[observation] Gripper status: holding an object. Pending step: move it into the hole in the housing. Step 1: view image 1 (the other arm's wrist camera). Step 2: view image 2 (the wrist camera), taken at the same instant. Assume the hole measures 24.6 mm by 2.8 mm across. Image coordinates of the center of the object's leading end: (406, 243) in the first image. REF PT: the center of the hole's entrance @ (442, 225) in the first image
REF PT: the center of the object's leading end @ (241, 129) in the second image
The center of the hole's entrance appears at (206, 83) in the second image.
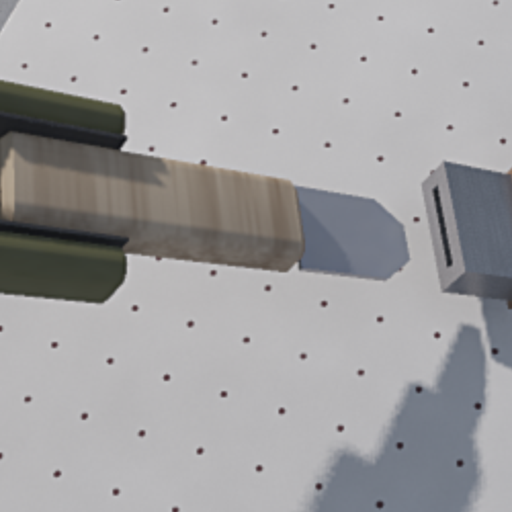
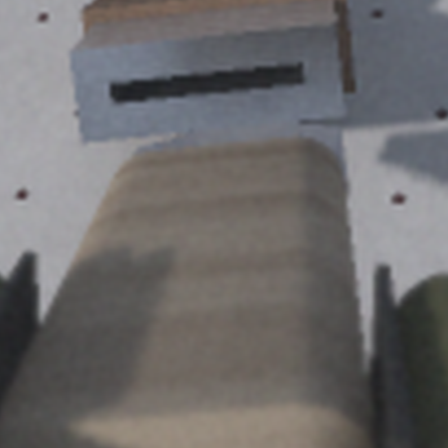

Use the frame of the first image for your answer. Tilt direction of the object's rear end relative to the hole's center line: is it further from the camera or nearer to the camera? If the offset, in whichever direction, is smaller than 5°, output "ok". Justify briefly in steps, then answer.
If it were straight, the object would be seen about 60° from end-on
It's seen about 59° from end-on
Its rear end leans 60 - 59 = 1° nearer to the camera, so its tip points further from the camera
Answer: ok
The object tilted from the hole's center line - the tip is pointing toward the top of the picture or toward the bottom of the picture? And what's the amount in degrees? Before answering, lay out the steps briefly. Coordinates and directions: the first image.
Tip at (406, 243)
50 mm back along its center line: (226, 217)
If it were straight, that would be at (224, 216)
The difference has a component of 0.6 px toward the bottom of the picture
At about 4.24 px/mm, that's 0.6 / 4.24 = 0.1 mm
Its rear end leans asin(0.1 / 50) = 0° that way
Answer: 0°
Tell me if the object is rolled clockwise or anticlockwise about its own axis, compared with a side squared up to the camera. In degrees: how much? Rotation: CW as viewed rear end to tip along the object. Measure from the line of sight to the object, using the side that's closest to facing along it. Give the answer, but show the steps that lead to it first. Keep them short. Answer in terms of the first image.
Across its tip, its midline runs from (403, 226) to (409, 260)
Square to the camera, that would run from (409, 223) to (403, 263)
So it's rolled about 33° anticlockwise
Answer: 33° anticlockwise
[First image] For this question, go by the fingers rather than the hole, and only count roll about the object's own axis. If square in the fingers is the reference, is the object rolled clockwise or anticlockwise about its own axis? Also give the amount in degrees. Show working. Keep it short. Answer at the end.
Across its tip, its midline runs from (403, 226) to (409, 260)
Square in the fingers, that would run from (404, 225) to (408, 262)
So it's rolled about 8° anticlockwise
Answer: 8° anticlockwise
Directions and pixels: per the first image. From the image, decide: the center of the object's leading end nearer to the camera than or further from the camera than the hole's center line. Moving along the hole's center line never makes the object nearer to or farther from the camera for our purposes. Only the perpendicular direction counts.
Further
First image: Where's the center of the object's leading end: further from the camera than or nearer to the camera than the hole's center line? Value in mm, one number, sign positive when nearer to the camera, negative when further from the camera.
-0.9
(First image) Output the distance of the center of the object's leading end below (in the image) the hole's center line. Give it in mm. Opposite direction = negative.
6.0
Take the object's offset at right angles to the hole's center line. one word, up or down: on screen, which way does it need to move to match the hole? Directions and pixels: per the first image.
up
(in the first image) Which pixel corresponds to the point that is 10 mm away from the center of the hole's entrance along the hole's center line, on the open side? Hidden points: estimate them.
(410, 220)
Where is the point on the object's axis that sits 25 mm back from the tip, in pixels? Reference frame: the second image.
(232, 181)
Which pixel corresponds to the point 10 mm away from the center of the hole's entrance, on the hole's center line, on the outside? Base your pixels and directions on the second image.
(200, 100)
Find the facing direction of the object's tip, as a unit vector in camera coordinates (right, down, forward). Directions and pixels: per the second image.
[0.01, -0.29, 0.96]
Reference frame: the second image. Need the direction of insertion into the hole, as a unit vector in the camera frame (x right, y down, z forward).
[0.03, -0.31, 0.95]
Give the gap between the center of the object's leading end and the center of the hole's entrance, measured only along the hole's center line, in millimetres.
9.7
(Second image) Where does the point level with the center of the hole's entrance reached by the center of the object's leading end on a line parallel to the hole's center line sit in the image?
(245, 111)
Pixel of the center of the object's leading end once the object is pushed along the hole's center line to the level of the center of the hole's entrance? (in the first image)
(437, 248)
